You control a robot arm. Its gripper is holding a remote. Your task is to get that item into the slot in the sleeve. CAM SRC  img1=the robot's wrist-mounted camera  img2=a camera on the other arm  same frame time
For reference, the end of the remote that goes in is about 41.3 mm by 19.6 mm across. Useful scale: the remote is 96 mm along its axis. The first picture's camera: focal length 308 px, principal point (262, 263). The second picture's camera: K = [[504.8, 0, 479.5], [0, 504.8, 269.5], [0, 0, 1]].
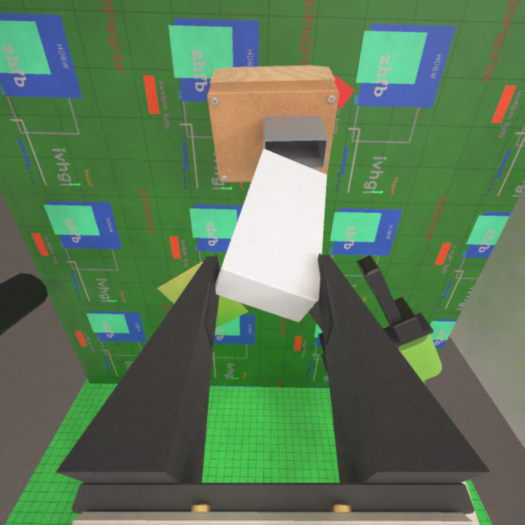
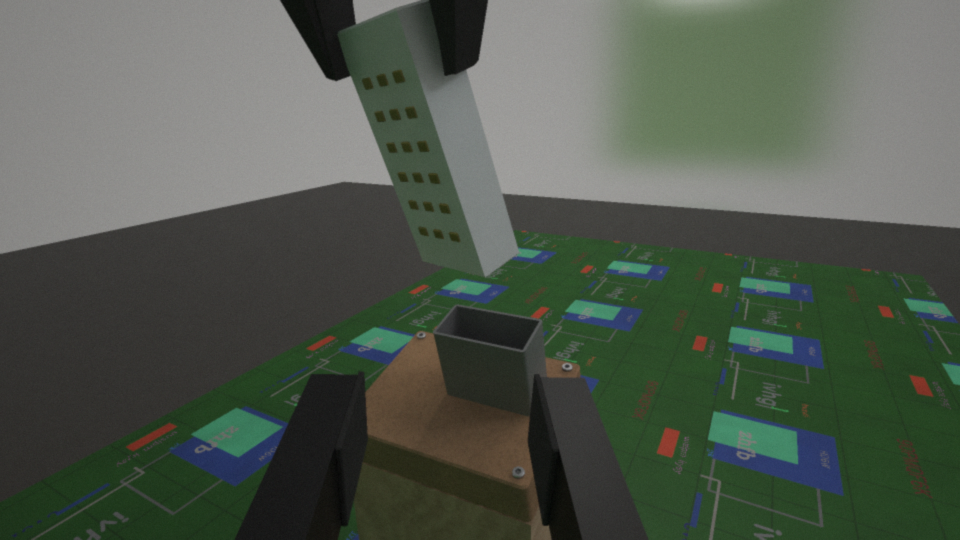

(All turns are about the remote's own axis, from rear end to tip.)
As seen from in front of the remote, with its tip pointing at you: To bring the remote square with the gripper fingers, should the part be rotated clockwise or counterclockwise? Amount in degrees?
19.9° clockwise
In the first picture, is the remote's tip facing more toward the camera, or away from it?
away
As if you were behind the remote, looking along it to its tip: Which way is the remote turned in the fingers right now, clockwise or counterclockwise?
clockwise
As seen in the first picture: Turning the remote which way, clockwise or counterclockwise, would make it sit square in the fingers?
counterclockwise
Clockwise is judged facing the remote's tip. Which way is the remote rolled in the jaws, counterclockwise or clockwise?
counterclockwise
